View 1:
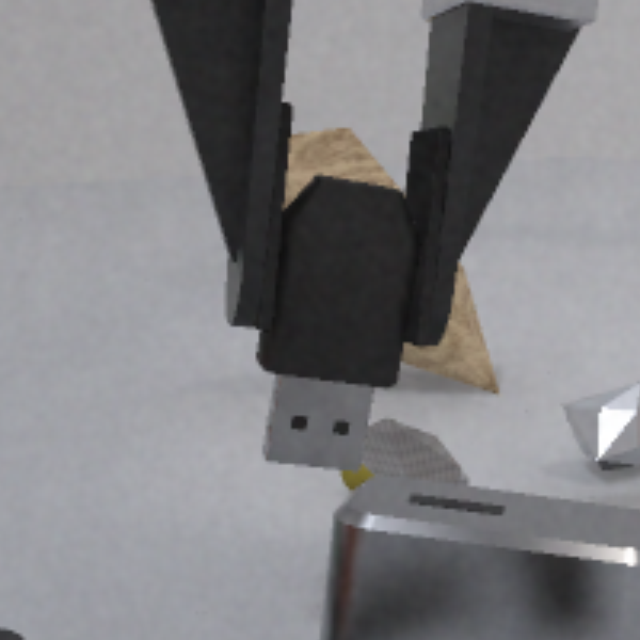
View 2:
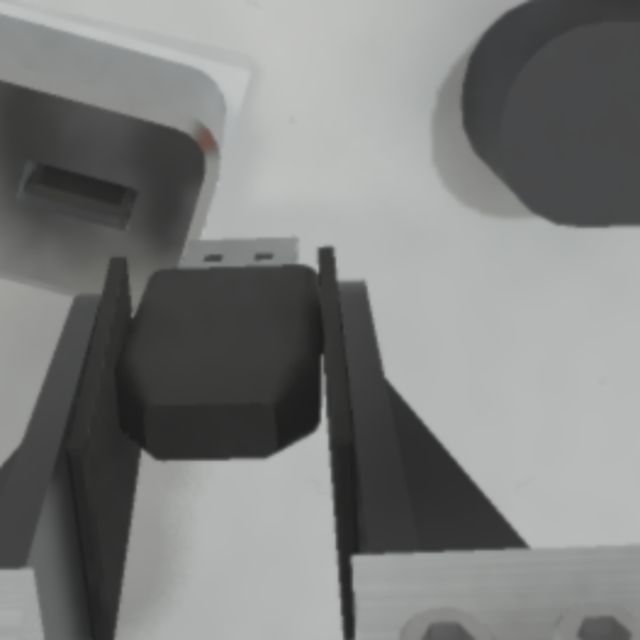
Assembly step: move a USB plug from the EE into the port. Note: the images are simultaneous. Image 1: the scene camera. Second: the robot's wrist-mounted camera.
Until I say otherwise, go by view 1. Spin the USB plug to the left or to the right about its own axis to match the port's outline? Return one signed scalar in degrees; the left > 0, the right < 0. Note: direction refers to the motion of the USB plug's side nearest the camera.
19.6
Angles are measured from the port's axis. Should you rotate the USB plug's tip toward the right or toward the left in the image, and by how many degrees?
Toward the right, 3.3°
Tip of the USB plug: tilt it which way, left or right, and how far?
3.3° to the right
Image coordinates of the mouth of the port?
(456, 504)
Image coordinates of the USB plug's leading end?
(310, 462)
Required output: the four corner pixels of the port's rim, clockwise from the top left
(411, 493), (506, 506), (502, 515), (404, 502)
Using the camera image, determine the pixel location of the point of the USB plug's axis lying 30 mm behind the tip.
(349, 239)
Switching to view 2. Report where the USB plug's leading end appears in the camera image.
(243, 257)
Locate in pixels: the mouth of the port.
(77, 195)
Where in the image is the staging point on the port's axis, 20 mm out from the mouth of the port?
(46, 268)
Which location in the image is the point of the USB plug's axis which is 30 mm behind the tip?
(218, 388)
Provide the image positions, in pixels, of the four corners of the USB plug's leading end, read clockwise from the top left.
(187, 239), (298, 235), (300, 275), (190, 278)
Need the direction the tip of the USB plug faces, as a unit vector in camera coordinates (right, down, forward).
[0.08, -0.20, 0.98]
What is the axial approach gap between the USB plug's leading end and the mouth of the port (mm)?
3 mm
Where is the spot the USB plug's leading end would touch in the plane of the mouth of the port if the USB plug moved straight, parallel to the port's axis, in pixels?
(244, 247)
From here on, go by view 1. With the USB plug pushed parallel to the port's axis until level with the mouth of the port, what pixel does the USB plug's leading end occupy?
(308, 483)
